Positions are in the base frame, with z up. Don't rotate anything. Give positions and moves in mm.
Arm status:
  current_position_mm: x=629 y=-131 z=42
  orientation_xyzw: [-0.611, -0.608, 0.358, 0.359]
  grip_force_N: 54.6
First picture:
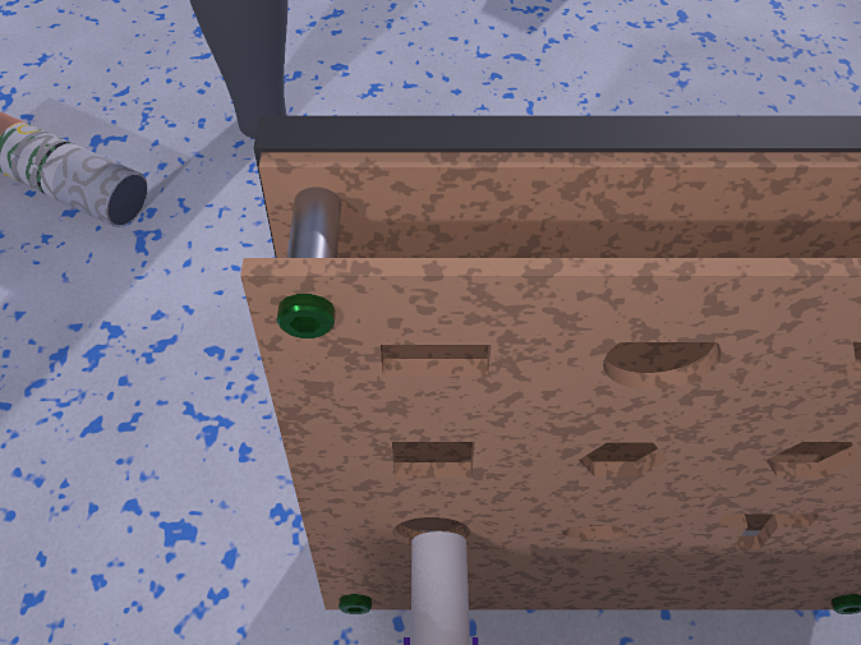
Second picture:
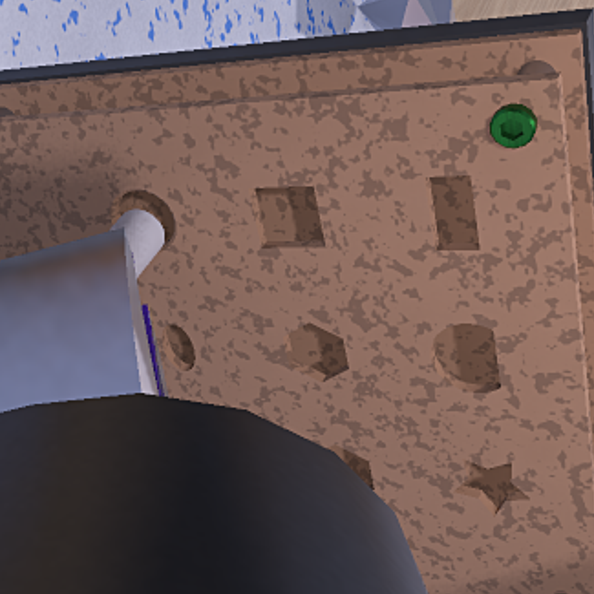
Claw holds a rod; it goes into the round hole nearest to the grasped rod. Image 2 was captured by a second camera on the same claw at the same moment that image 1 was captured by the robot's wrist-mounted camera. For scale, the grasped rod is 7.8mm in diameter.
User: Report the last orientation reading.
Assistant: [-0.611, -0.608, 0.358, 0.359]
